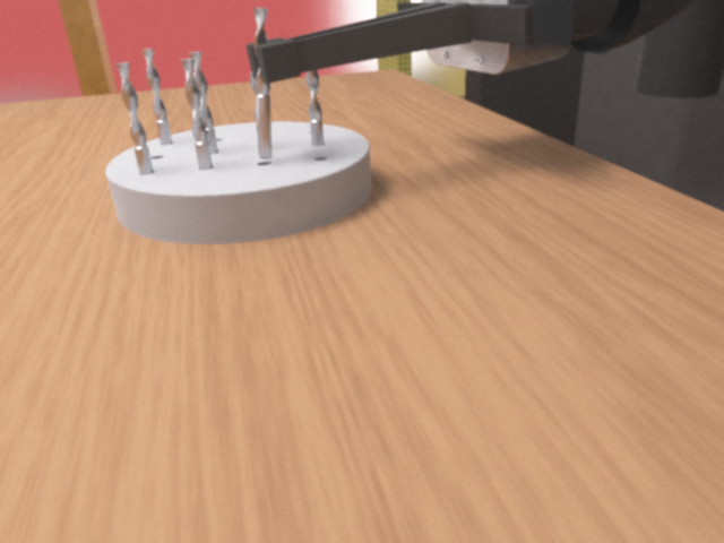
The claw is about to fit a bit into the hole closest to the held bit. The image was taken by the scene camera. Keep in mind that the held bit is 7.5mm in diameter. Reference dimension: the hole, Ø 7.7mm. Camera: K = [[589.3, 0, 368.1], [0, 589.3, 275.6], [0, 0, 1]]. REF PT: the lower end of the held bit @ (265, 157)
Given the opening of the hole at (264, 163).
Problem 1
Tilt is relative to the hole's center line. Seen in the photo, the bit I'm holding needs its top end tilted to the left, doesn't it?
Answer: Yes
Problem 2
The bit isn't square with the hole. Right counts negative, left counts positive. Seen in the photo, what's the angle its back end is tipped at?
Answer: -5°
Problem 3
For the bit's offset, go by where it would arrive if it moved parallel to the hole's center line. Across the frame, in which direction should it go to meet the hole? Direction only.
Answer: left
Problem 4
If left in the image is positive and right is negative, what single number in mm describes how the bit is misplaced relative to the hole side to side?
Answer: -1.0 mm
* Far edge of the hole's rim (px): (264, 161)
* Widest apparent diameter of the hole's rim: 14 px
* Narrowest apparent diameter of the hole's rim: 4 px
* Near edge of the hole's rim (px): (264, 165)
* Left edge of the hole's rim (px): (257, 164)
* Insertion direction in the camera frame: [0.04, 0.89, 0.46]
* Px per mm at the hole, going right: 1.9
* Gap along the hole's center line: 0.0030 m
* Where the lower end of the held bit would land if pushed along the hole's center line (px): (266, 163)
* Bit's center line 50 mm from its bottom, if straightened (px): (252, 60)
